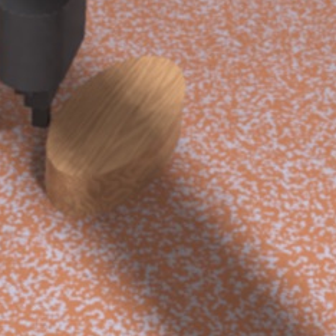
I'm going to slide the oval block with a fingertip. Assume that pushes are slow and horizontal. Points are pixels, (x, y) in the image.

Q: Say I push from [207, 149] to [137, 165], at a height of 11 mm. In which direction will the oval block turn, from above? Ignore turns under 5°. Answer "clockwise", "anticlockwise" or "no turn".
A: clockwise

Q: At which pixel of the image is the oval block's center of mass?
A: [117, 131]
